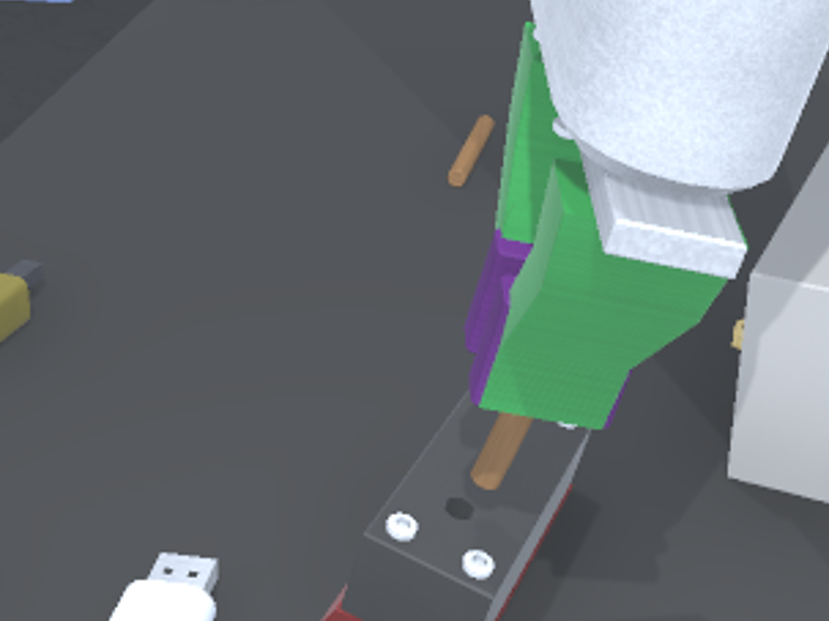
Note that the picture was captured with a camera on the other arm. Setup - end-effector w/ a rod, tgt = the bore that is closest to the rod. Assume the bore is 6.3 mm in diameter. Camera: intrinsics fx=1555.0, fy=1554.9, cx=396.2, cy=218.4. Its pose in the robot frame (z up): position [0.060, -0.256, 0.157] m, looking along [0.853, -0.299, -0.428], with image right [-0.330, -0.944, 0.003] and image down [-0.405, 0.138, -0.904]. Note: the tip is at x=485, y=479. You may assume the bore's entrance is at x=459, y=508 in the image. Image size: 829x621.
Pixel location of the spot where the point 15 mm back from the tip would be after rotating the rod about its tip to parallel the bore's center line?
x=506, y=419
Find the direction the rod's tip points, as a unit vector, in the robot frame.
[0.23, 0.25, -0.94]
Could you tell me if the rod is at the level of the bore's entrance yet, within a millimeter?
no
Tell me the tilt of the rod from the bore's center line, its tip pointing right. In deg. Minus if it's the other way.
-5
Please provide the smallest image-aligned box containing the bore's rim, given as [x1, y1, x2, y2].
[443, 497, 475, 520]
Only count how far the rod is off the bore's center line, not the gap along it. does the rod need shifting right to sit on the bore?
no
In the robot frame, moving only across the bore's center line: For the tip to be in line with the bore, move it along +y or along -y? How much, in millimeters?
+y, 2.7 mm
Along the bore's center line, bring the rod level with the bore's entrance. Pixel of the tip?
x=473, y=511
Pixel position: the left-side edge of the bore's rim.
x=444, y=503
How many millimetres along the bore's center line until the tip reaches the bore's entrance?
8.4 mm
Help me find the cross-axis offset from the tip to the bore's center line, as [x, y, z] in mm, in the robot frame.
[0.9, 2.7, 0.7]
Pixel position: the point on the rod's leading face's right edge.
x=499, y=485
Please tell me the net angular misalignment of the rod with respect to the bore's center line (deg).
5°
